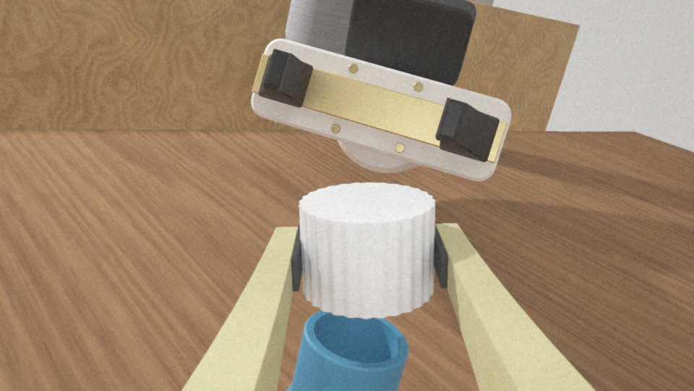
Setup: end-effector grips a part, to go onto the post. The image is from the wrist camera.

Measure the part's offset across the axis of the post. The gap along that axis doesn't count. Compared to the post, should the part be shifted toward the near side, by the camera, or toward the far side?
Toward the near side, 2.0 mm.
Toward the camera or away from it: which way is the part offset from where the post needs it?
Away
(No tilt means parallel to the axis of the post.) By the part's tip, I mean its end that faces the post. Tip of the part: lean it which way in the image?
Left
